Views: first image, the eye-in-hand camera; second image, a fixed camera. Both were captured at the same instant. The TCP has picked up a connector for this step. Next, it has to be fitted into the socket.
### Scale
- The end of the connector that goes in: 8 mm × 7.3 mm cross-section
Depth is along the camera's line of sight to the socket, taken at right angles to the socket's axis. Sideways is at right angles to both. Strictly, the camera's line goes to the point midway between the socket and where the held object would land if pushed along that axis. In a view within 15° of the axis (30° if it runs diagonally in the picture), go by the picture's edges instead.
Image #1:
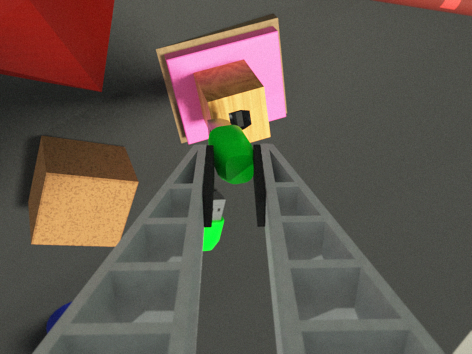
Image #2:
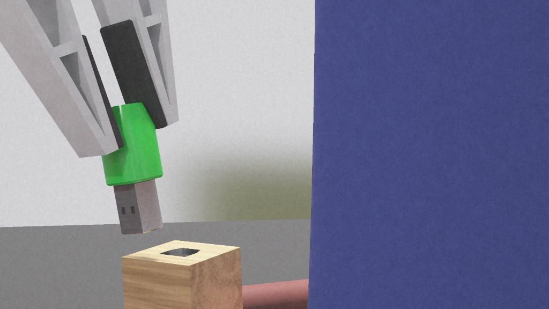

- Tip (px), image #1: [218, 129]
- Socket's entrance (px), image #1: [240, 120]
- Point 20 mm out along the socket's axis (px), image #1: [257, 150]
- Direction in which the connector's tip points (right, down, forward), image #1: [-0.23, -0.46, 0.86]
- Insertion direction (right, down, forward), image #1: [-0.27, -0.58, 0.77]
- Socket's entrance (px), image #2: [181, 252]
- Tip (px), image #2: [144, 230]
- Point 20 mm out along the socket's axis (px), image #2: [177, 171]
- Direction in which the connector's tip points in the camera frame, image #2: [0.17, 0.98, 0.04]
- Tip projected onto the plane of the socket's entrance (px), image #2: [145, 259]
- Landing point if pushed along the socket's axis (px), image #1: [213, 119]
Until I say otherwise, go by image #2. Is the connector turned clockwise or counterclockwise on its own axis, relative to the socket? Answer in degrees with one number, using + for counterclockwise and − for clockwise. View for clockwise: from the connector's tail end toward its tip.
-8
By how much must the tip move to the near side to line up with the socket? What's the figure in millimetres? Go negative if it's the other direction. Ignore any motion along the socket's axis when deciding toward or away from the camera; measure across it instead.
-4.8
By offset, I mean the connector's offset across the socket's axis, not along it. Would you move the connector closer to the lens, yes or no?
No
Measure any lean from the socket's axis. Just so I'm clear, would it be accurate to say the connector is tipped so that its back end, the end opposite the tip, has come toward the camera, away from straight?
No
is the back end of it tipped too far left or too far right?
left
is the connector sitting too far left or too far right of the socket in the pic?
too far left
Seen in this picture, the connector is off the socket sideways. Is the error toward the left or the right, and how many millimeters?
Toward the left, 8.7 mm
